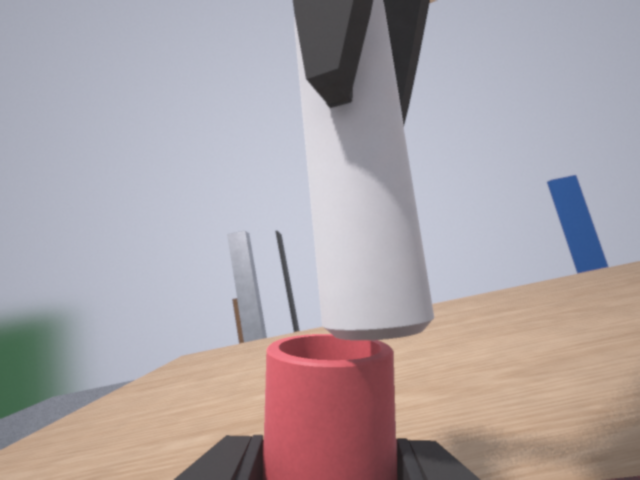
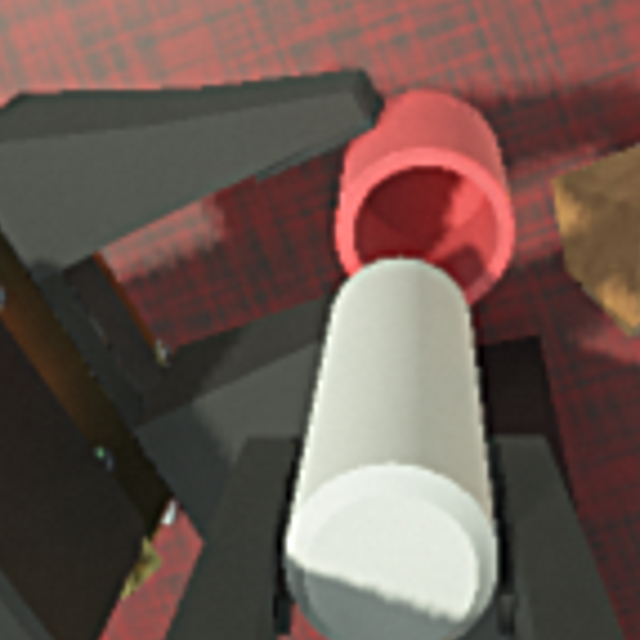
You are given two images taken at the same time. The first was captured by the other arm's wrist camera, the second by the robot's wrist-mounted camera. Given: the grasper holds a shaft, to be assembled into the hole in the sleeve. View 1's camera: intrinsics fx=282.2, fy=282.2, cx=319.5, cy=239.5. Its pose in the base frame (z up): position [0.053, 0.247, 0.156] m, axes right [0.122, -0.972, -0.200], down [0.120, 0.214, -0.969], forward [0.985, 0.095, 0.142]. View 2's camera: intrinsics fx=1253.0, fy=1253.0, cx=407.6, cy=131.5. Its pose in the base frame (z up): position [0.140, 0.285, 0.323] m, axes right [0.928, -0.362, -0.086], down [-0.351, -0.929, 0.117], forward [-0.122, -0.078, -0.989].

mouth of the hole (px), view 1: [329, 345]
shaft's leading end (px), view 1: [377, 331]
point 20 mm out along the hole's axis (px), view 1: [329, 251]
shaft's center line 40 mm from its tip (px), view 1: [352, 132]
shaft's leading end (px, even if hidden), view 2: [400, 320]
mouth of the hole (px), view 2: [425, 234]
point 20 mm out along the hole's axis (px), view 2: [428, 291]
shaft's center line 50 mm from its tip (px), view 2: [394, 480]
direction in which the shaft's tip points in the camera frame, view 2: [0.01, -0.19, 0.98]
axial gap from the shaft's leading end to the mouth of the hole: 4.5 mm
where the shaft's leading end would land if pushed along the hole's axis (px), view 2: [400, 306]
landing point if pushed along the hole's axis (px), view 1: [378, 357]

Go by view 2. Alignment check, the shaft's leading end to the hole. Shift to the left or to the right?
right

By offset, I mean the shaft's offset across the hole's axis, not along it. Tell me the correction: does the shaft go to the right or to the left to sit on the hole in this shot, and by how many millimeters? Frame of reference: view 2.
To the right, 3.8 millimeters

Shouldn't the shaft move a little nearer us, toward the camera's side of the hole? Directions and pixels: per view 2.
Yes

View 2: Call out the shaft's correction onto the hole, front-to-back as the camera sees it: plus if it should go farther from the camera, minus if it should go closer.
-11.7 mm

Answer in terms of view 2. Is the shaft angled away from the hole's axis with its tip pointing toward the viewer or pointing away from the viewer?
away

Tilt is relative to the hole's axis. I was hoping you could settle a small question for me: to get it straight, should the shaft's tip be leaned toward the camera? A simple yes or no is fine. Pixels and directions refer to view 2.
Yes

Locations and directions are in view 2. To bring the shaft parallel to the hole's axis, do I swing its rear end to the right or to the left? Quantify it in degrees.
right, 1 degree
